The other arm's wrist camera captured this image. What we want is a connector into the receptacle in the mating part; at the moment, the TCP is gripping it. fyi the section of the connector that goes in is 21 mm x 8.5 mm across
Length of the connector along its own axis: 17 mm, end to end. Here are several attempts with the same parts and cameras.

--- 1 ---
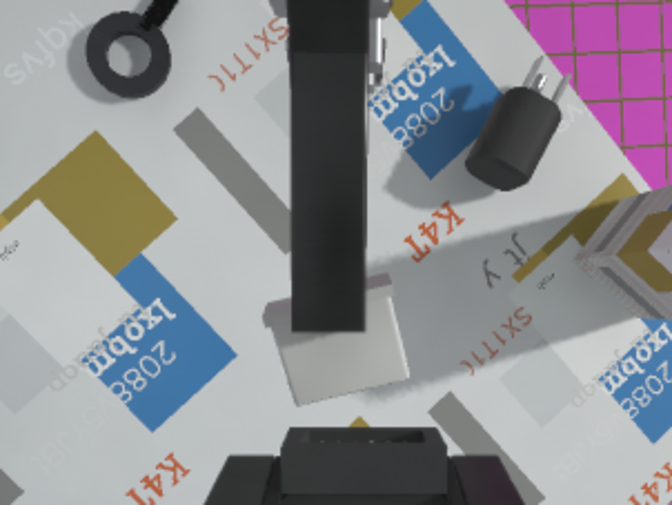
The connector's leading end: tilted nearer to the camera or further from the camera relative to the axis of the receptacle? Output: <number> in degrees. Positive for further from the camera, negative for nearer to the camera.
14
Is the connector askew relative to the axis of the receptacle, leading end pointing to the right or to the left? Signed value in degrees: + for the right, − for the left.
14
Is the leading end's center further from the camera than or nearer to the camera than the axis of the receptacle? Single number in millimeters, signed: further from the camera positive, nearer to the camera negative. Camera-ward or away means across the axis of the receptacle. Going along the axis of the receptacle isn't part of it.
3

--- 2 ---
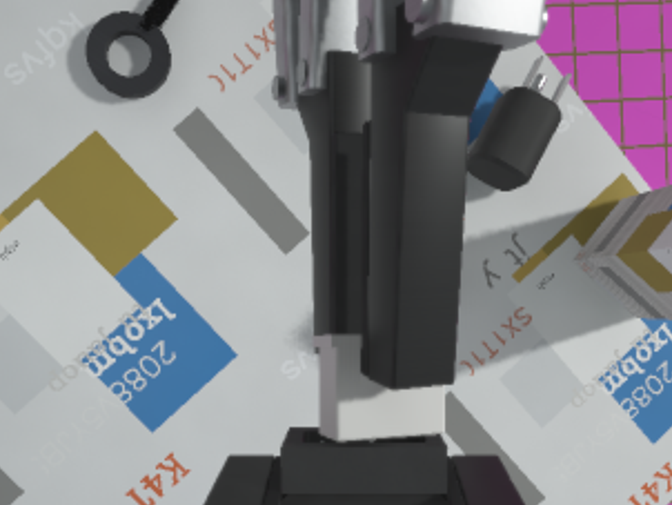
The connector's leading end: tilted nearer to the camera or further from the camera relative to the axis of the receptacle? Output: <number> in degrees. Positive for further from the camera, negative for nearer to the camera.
-5
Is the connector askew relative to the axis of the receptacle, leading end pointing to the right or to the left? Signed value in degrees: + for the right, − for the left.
0
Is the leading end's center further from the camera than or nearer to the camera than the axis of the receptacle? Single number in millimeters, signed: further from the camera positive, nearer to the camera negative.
-2

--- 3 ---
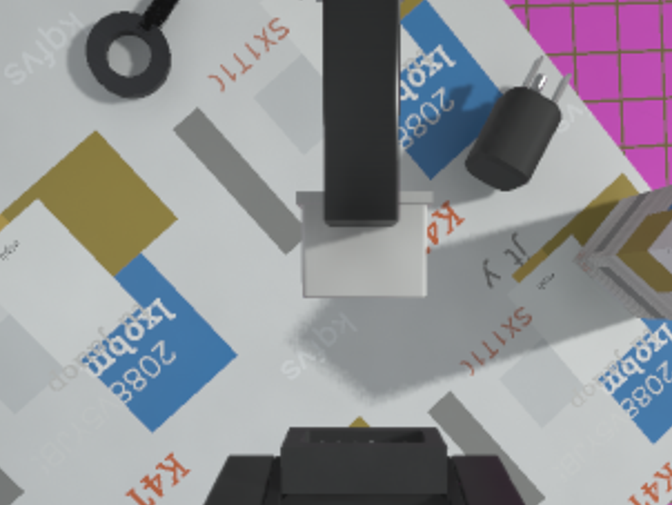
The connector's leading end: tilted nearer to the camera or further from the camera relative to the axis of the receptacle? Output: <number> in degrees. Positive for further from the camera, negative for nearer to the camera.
0
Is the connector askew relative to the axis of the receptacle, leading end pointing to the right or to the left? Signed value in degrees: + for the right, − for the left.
0
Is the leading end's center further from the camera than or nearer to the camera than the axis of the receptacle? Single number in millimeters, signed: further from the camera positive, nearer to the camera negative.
0

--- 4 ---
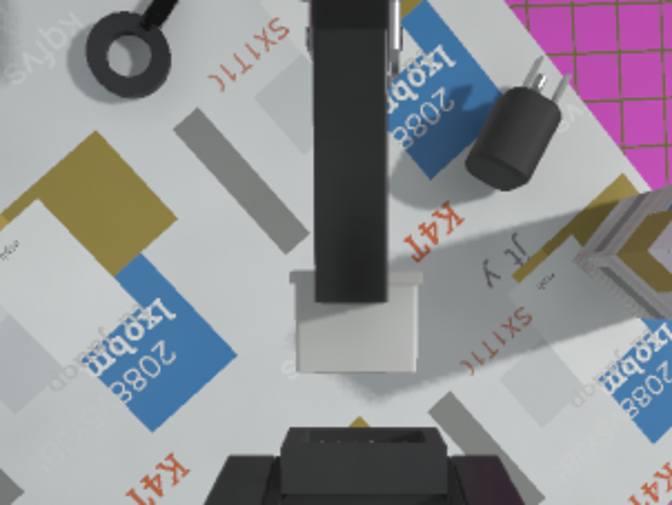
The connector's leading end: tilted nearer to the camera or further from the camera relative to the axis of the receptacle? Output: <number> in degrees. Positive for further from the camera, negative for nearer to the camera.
3
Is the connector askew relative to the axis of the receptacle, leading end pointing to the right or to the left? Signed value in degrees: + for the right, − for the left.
0
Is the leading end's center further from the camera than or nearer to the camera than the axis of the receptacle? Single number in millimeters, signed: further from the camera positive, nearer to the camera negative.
2

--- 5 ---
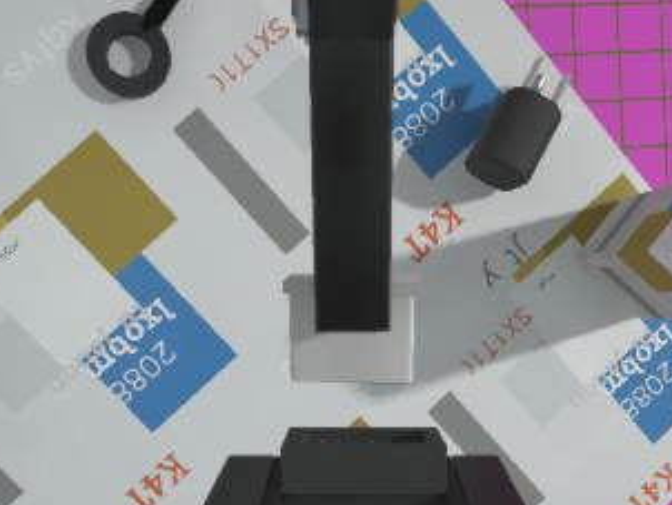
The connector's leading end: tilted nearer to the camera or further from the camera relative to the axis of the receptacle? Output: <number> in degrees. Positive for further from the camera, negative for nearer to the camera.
9
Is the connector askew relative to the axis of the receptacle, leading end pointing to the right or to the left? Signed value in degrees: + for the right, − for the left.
0
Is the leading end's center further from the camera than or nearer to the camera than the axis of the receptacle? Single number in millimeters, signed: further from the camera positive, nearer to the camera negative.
0

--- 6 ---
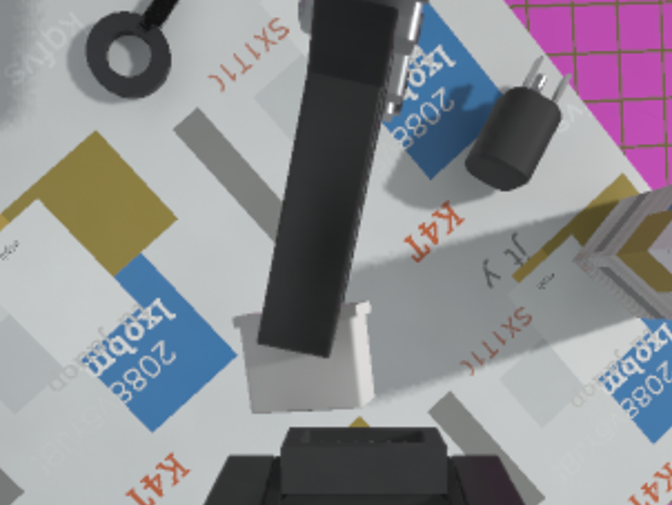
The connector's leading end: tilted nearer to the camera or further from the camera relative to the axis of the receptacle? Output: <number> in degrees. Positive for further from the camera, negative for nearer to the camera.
0
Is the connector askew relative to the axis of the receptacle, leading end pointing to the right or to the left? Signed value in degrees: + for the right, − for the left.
7
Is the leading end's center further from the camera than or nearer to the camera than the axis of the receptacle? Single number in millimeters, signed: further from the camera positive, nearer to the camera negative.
1

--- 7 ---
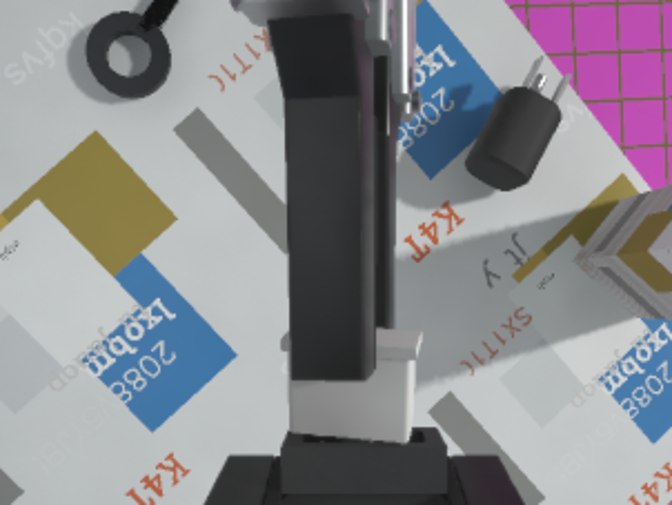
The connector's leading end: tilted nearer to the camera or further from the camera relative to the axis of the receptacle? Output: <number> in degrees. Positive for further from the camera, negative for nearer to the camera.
14
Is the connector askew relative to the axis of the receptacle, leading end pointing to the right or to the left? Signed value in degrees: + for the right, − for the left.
0
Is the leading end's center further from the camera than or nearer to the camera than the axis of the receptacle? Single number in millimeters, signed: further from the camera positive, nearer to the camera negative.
0

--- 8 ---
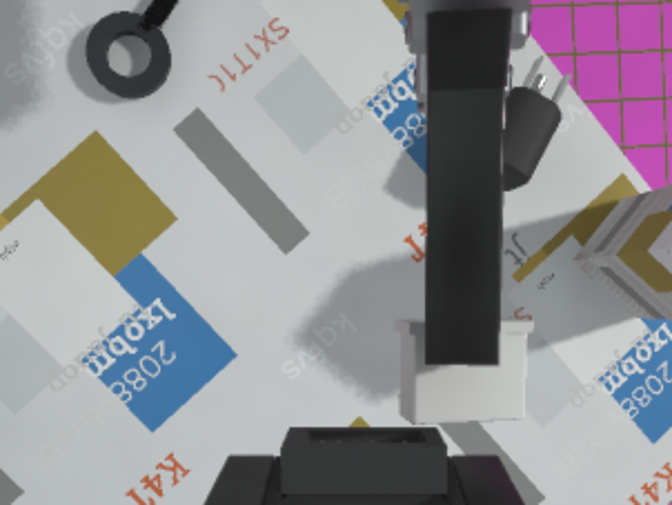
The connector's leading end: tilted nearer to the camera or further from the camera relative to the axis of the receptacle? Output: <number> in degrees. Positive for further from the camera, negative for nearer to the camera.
0
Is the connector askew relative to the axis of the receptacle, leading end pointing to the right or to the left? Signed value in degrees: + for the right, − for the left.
0
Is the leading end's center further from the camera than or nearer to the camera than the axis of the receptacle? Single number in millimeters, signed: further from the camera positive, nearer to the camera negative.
3
